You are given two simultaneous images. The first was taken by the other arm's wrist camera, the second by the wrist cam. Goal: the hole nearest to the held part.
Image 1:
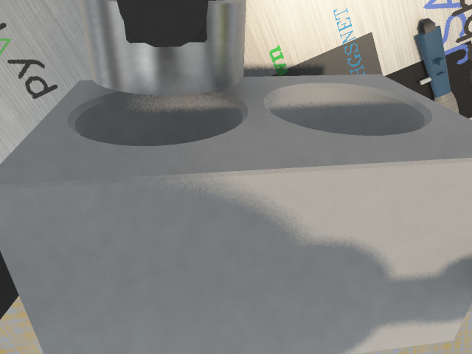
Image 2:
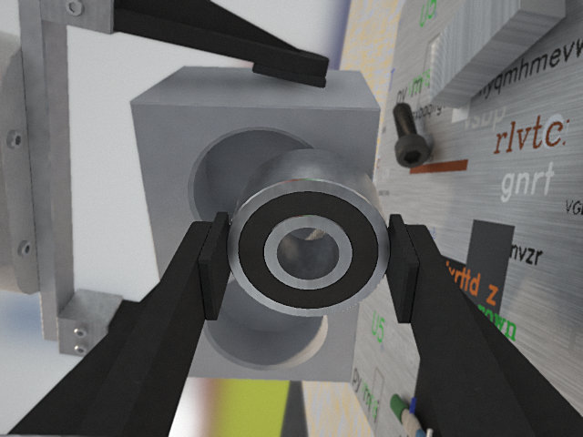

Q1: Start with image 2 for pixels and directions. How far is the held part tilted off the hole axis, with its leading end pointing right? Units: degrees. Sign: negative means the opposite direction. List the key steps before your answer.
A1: Leading end at [309, 216]
10 mm back along its center line: [308, 239]
If it were straight, that would be at [308, 238]
The difference has a component of 0.3 px left
At about 4.59 px/mm, that's 0.3 / 4.59 = 0.1 mm
Its rear end leans asin(0.1 / 10) = 1° that way, so its leading end points right
=> 1

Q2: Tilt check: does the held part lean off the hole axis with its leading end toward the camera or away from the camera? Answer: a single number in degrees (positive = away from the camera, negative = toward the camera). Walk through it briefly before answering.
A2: If it were straight, the held part would be seen about 28° from end-on
It's seen about 29° from end-on
Its rear end leans 29 - 28 = 1° away from the camera, so its leading end points toward the camera
=> -1

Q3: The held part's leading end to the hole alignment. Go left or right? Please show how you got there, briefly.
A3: Leading end at [309, 216], hole at [262, 199]
Gap along the axis ≈ 4.8 mm
Pushed straight in, it lands at [309, 207]
Its miss has a component of 47.9 px right
Scale that way ≈ 4.07 px/mm
Offset = 47.9 / 4.07 = 11.8 mm
=> left
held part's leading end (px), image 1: [170, 73]
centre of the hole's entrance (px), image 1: [161, 110]
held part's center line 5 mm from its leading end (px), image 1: [168, 50]
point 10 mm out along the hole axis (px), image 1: [156, 60]
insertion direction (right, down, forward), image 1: [-0.02, 0.87, 0.50]
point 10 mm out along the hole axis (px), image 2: [257, 218]
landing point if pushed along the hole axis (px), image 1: [171, 93]

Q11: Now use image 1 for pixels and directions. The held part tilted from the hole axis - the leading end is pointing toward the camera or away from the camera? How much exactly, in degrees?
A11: 1° away
